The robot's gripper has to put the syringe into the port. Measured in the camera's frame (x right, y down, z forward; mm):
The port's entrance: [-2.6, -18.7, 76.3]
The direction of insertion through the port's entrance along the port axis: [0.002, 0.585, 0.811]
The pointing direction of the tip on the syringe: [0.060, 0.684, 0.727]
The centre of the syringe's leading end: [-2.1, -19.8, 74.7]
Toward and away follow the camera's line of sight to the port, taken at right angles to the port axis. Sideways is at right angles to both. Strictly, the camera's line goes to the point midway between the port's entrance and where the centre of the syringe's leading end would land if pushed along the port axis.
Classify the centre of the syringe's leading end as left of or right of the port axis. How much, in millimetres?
0 mm
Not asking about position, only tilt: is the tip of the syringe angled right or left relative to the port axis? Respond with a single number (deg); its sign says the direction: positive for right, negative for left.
3
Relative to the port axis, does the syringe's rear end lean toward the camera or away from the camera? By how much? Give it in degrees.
away, 8°
